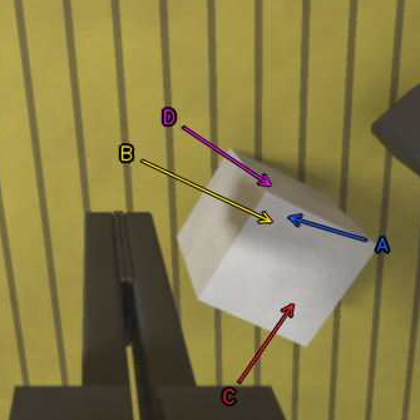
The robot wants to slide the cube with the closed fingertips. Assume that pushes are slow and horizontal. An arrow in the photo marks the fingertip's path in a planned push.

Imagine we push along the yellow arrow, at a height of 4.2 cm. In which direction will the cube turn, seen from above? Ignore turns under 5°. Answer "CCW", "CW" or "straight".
CW

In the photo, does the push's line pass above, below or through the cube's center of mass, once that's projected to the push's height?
Above it

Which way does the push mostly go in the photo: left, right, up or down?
right

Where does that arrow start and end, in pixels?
From (142, 160) to (270, 221)
